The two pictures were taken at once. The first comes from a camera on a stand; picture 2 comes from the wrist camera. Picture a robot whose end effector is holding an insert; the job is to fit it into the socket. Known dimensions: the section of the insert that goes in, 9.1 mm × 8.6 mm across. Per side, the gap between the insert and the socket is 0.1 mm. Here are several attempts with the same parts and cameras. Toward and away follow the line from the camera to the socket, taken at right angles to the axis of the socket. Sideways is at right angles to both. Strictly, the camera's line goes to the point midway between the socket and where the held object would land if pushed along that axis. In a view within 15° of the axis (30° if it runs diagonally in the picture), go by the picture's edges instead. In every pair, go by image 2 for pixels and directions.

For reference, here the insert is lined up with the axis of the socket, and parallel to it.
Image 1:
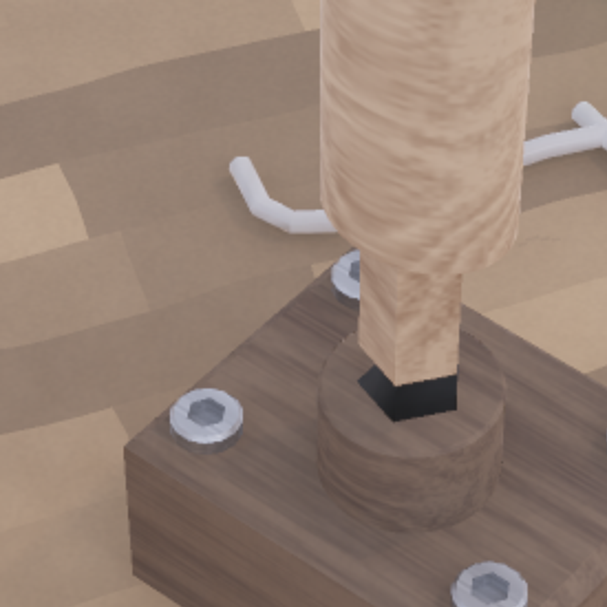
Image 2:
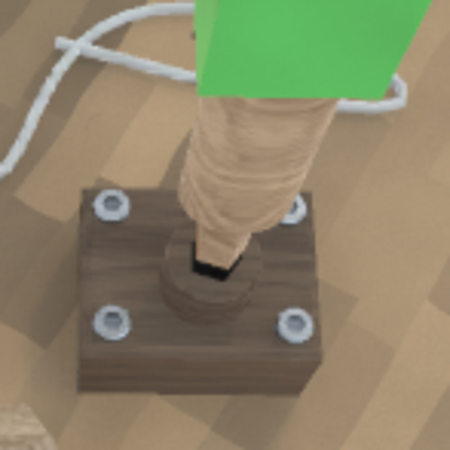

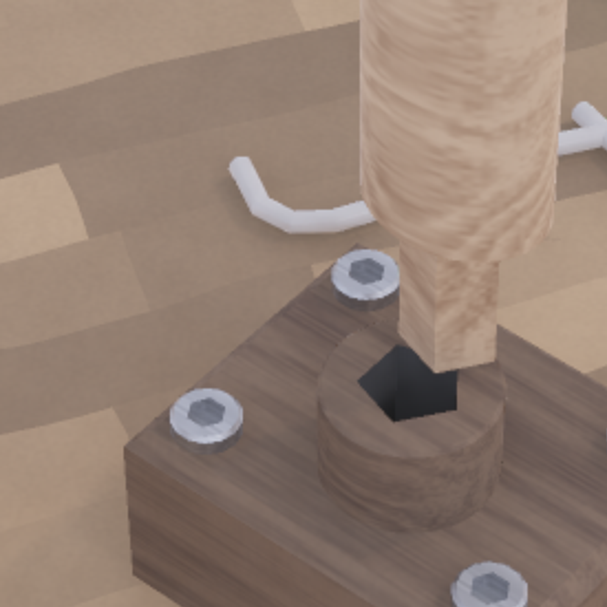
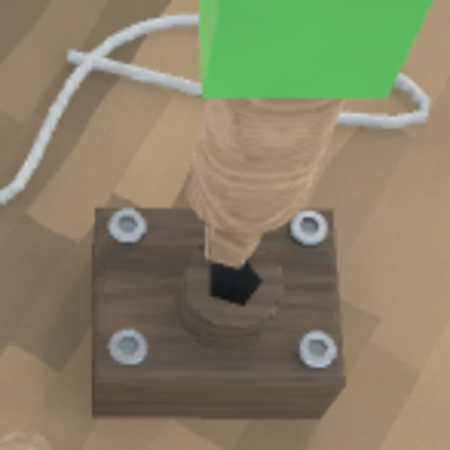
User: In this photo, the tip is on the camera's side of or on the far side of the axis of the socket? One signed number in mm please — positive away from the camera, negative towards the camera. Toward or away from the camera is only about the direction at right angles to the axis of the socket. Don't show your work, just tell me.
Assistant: +5.9
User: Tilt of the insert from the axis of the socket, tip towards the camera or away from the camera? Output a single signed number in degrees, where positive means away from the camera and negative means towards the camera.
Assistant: 0
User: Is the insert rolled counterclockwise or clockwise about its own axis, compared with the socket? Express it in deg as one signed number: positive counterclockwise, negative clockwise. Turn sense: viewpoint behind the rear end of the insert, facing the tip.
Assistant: 0
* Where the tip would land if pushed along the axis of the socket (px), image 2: [229, 245]

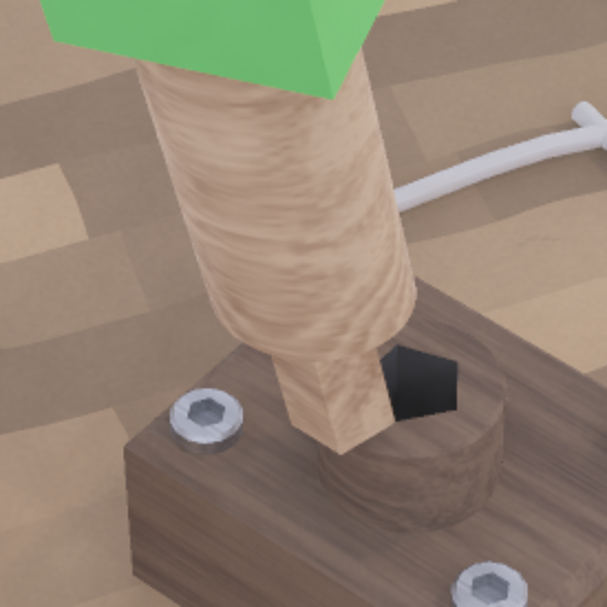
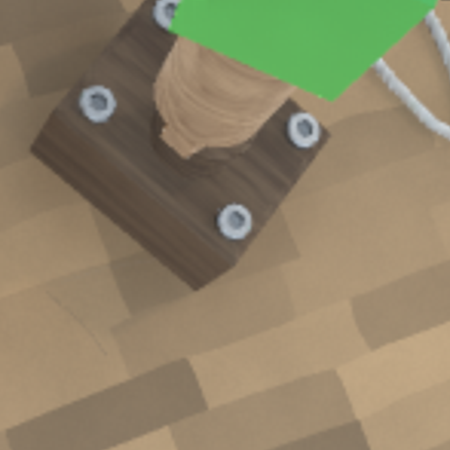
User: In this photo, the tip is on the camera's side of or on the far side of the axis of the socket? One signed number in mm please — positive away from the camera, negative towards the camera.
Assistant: -7.2
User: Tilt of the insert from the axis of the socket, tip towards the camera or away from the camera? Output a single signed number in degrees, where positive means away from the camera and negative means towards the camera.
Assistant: +11
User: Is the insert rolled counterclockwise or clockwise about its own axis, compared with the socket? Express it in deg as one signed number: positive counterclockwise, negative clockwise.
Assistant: +16
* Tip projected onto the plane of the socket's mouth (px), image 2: [184, 134]

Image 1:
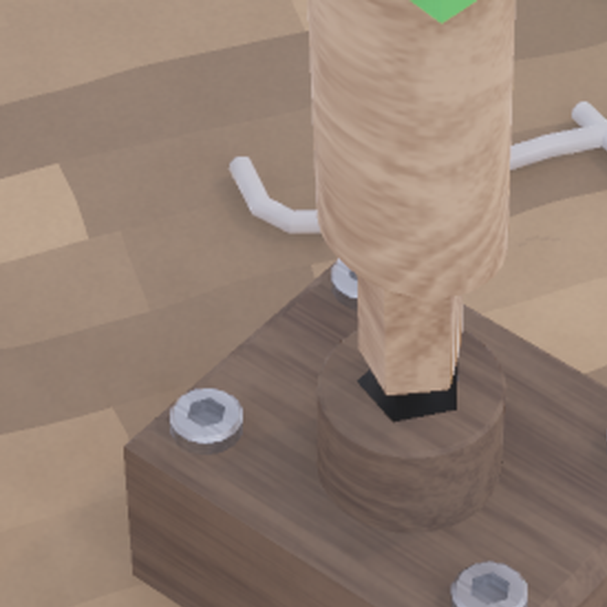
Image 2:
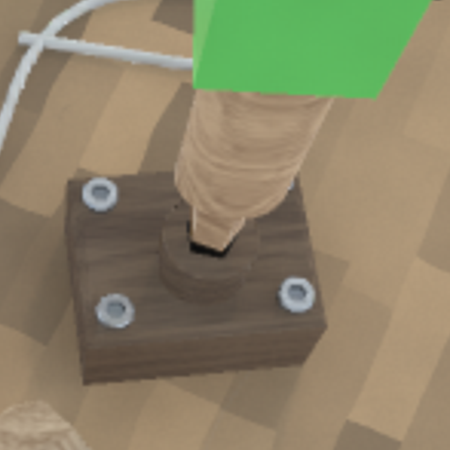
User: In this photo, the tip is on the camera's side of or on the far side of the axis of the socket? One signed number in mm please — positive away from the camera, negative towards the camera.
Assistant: 0.0
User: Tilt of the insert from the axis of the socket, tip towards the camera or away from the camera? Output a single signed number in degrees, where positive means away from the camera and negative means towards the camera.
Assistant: +3
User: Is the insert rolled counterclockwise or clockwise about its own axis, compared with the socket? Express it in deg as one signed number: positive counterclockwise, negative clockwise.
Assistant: -9
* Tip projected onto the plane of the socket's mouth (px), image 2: [210, 235]

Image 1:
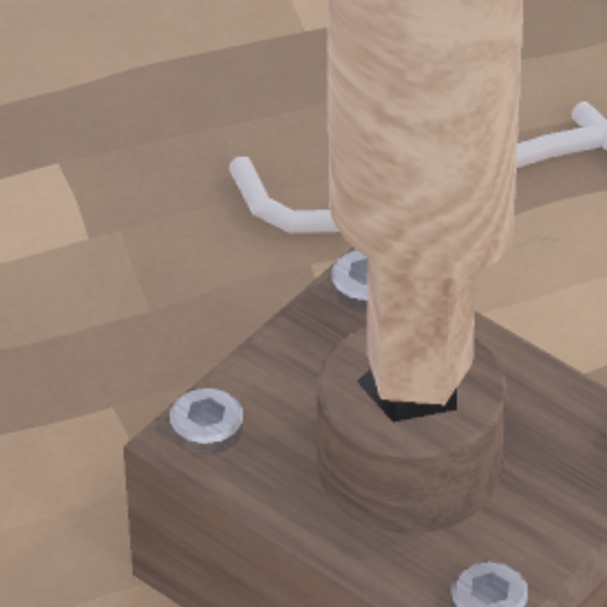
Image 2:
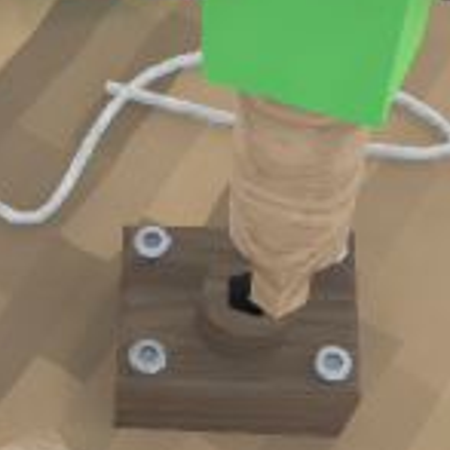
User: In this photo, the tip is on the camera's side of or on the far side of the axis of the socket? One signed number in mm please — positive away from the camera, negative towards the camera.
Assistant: -2.9
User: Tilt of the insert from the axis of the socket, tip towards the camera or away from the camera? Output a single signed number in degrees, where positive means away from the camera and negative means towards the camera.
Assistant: -3
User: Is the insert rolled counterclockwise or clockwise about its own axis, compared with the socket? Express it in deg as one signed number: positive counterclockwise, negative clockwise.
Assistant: -23
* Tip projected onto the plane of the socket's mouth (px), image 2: [271, 314]

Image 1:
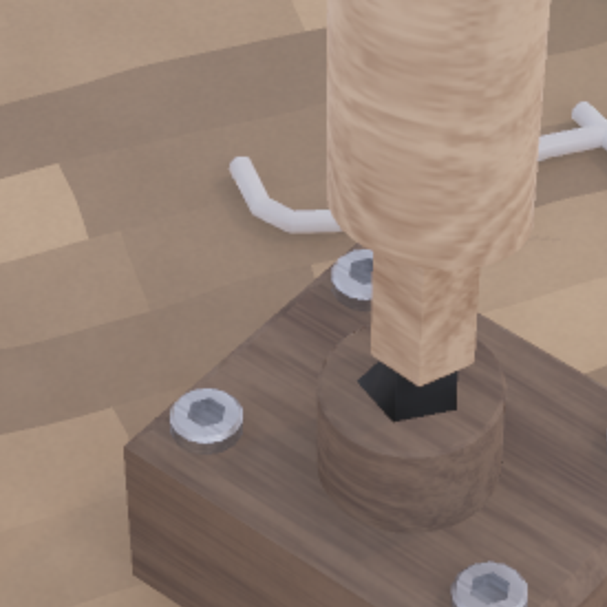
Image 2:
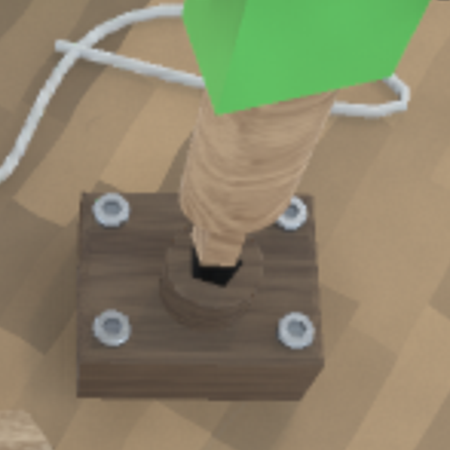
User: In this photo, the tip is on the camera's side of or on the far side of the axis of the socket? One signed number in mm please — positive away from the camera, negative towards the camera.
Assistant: +1.4
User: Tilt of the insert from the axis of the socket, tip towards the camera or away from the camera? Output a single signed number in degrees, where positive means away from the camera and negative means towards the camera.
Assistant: 0
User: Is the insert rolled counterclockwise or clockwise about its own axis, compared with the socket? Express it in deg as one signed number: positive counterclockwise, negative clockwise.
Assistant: +15
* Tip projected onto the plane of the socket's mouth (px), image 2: [214, 254]
